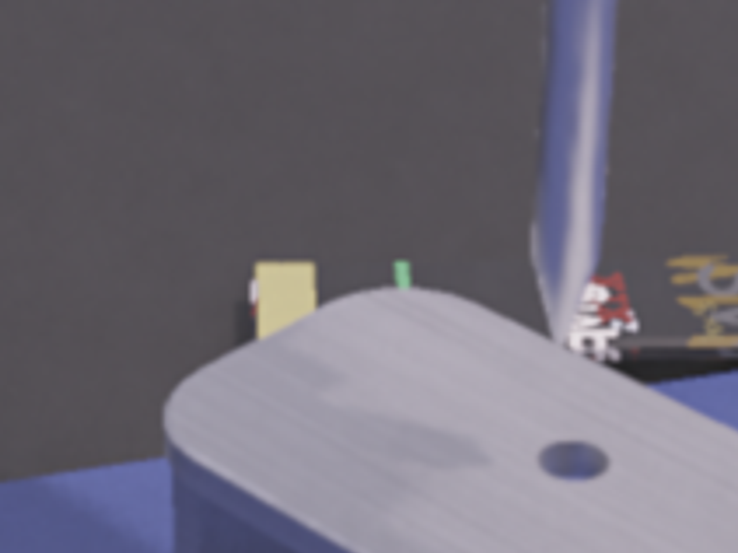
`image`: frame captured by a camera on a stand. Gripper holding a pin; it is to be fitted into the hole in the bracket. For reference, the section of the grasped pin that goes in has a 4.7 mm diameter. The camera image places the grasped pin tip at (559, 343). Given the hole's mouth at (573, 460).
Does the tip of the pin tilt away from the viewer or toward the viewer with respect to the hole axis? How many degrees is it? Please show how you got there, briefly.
Tip at (559, 343)
20 mm back along its center line: (576, 76)
If it were straight, that would be at (572, 82)
The difference has a component of 6.8 px away from the viewer
At about 6.68 px/mm, that's 6.8 / 6.68 = 1.0 mm
Its top leans asin(1.0 / 20) = 3° that way, so its tip points toward the viewer
So: toward, 3°

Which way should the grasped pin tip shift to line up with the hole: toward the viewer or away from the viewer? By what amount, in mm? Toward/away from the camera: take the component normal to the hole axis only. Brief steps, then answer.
Tip at (559, 343), hole at (573, 460)
Gap along the axis ≈ 10.7 mm
Pushed straight in, it lands at (553, 472)
Its miss has a component of 13.6 px toward the viewer
Scale that way ≈ 7.88 px/mm
Offset = 13.6 / 7.88 = 1.7 mm
So: away, 1.7 mm
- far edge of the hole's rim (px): (574, 440)
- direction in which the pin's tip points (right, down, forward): [-0.01, 0.91, 0.42]
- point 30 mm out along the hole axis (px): (592, 82)
